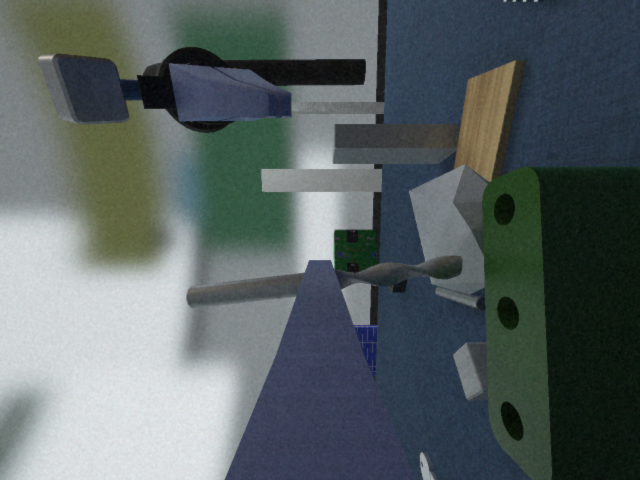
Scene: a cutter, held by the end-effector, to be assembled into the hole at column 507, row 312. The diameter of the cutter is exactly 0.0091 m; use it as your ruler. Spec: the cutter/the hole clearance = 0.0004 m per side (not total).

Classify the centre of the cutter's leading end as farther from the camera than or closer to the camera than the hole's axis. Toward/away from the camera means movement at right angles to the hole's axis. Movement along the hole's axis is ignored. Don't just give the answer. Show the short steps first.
Leading end at (459, 265), hole at (507, 312)
Gap along the axis ≈ 3.6 mm
Pushed straight in, it lands at (469, 265)
Its miss has a component of 33.4 px farther from the camera
Scale that way ≈ 1.71 px/mm
Offset = 33.4 / 1.71 = 19.5 mm
Answer: farther

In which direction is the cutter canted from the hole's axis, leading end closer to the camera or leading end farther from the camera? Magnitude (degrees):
closer, 5 degrees

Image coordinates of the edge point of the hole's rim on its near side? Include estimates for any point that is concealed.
(518, 314)

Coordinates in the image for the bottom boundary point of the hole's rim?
(509, 329)

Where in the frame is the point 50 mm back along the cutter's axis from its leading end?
(330, 280)

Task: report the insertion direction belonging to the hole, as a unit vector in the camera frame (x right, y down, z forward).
[1.00, 0.00, 0.00]

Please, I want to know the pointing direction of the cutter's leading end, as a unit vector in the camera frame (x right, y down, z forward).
[0.99, -0.13, -0.06]

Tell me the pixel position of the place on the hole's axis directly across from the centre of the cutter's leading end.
(495, 312)

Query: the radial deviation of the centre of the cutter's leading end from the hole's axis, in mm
25.1 mm
